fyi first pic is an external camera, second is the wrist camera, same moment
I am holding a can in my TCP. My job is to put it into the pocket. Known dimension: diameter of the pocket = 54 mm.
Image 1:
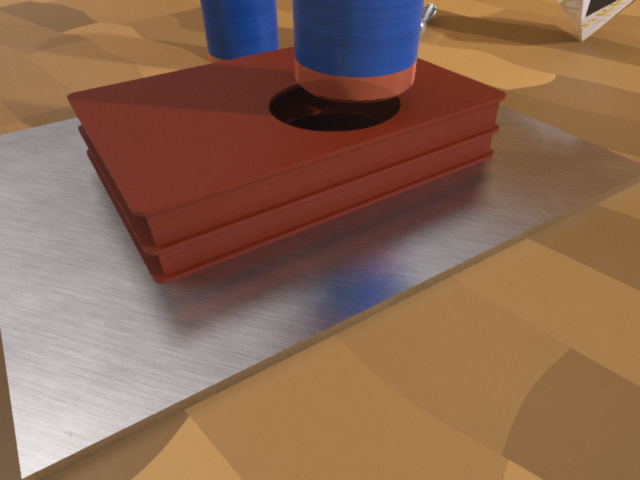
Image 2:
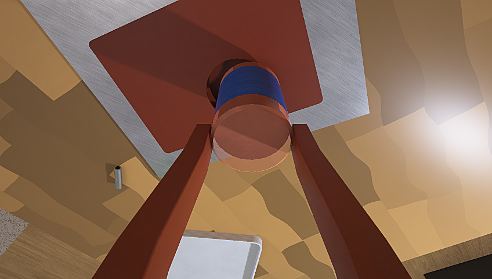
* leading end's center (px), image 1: (354,80)
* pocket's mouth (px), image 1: (334,102)
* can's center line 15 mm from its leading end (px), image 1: (356,42)
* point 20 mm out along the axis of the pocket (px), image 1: (334,52)
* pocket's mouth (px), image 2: (238,91)
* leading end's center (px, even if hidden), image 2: (249,90)
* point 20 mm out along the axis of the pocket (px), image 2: (237,101)
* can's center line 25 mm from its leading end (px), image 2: (250,105)
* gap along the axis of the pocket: 7 mm
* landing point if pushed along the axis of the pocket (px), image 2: (249,87)
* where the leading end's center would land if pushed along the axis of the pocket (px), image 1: (354,97)
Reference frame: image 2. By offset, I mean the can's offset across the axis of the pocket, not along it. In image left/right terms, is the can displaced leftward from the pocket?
No
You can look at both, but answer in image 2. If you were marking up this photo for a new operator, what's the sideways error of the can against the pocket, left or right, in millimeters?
Right, 9 mm
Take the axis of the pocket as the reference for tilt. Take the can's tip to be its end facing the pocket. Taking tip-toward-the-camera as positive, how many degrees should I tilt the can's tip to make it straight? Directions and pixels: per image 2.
-2.0 degrees
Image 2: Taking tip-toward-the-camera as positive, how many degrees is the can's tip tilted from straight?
2.0 degrees
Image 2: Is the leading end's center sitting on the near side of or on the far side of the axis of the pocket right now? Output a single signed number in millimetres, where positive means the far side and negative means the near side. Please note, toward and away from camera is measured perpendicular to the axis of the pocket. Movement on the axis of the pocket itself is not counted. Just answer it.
-4
